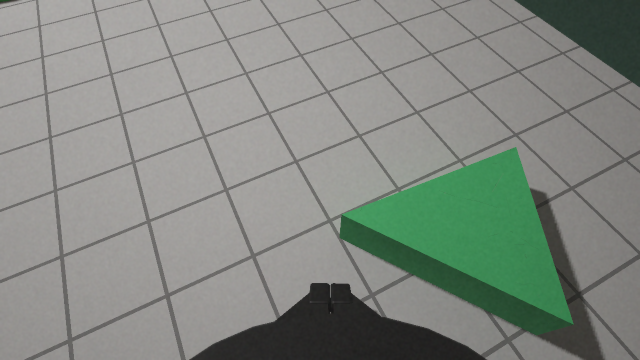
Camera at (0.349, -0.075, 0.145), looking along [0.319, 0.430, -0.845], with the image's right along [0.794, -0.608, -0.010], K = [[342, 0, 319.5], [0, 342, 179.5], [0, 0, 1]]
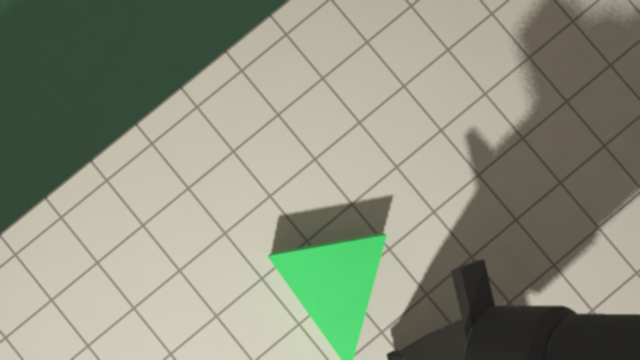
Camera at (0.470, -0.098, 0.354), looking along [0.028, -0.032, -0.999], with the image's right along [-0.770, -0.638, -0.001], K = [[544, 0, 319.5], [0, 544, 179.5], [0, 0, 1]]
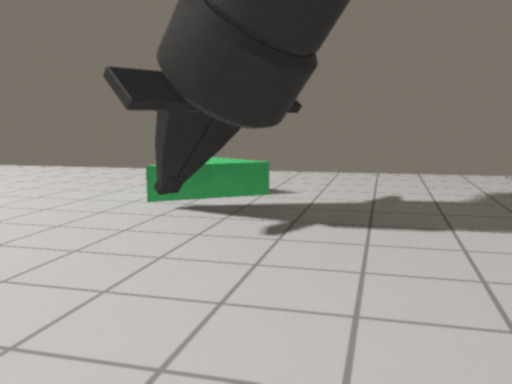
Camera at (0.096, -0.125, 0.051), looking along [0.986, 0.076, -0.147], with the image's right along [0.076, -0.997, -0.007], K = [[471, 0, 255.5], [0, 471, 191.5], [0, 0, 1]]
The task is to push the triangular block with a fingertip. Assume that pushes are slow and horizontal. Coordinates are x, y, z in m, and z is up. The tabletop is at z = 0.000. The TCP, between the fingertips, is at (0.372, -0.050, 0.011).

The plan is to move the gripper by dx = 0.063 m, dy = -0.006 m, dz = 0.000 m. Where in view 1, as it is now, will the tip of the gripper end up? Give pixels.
(452, 212)

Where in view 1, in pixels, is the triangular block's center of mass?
(463, 232)

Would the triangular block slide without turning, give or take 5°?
No.

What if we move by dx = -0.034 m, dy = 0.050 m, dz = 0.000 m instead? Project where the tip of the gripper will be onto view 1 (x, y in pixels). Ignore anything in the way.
(190, 246)

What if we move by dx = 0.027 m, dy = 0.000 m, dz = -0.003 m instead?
(380, 253)

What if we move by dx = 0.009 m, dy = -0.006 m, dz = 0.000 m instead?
(357, 289)

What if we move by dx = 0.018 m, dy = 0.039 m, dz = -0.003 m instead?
(306, 200)

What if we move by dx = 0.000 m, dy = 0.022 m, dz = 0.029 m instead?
(291, 218)

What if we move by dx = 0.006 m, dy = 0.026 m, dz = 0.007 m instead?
(302, 226)
